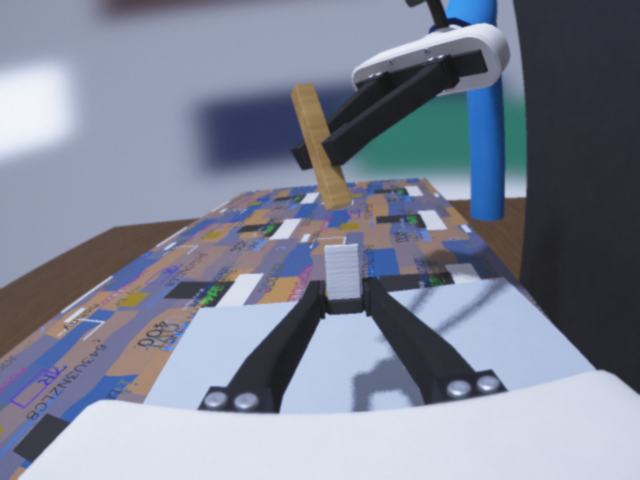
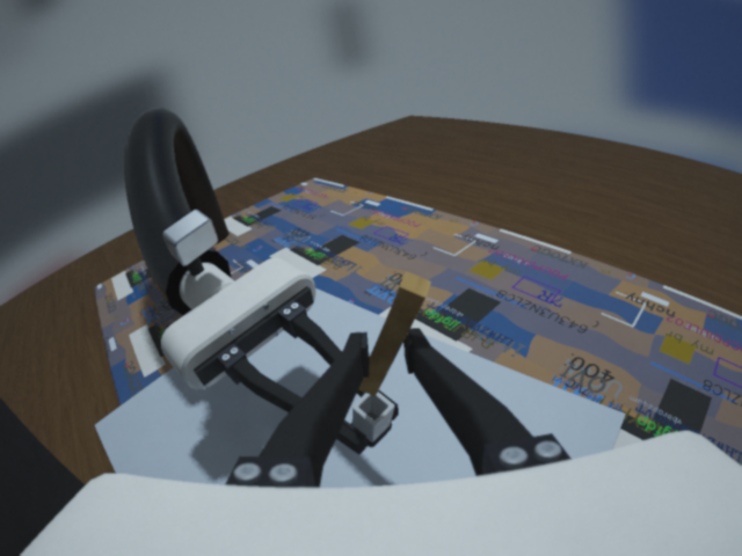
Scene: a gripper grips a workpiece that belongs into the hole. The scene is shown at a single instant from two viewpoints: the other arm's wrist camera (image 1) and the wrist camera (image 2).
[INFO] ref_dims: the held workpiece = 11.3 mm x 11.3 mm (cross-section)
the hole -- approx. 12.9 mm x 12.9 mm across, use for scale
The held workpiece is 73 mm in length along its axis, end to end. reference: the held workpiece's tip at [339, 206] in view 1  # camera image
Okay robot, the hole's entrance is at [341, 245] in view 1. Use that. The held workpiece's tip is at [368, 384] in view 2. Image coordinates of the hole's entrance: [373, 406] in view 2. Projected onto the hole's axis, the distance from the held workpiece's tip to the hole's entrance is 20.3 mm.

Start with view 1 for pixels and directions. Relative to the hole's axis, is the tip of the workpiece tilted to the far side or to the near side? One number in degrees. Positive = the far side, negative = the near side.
-5

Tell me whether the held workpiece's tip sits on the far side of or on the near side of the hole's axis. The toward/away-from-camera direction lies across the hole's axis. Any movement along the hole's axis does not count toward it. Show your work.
View 1: tip at [339, 206], hole at [341, 245]
View 2: tip at [368, 384], hole at [373, 406]
Let g be the gap along the axis, d the offset away from view 1's camera, and s the offset to the right in view 1
s ≈ 0.1 mm
In view 1 it looks 20.2 mm out along the axis: 1.0 g + 0.02 d = 20.2
In view 2 it looks -4.1 mm across the axis (right is positive): 0.82 d - 0.58 s = -4.1
Solving: g = 20.3 mm, d = -4.9 mm
Final answer: near side

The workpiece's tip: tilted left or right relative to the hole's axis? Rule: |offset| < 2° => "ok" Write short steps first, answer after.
Tip at [339, 206]
50 mm back along its center line: [312, 123]
If it were straight, that would be at [332, 116]
The difference has a component of 20.4 px left
At about 1.81 px/mm, that's 20.4 / 1.81 = 11.3 mm
Its rear end leans asin(11.3 / 50) = 13° that way, so its tip points right
Final answer: right

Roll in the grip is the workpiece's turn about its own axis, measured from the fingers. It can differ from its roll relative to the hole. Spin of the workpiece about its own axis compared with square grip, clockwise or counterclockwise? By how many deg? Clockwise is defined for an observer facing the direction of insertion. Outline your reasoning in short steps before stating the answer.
Across its tip, its midline runs from [329, 208] to [348, 204]
Square in the fingers, that would run from [331, 207] to [346, 205]
So it's rolled about 20° clockwise
Final answer: 20° clockwise

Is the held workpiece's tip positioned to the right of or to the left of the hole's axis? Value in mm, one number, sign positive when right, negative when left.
0.1

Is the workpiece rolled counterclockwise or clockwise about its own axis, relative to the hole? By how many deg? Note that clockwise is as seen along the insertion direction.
23° counterclockwise

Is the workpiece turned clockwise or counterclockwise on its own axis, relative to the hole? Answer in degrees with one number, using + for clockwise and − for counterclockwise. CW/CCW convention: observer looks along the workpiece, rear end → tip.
-23
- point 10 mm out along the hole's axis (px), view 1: [340, 226]
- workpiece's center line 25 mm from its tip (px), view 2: [382, 356]
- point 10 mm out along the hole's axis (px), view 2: [374, 398]
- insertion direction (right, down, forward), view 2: [-0.05, 0.68, 0.73]
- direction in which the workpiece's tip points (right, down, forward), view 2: [-0.26, 0.74, 0.63]
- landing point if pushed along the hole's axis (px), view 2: [367, 401]
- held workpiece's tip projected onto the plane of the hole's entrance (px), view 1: [341, 245]

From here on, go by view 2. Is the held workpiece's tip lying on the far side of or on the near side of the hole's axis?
far side

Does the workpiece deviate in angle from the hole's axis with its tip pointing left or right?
left

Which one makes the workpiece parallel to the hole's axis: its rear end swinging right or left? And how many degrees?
11° left
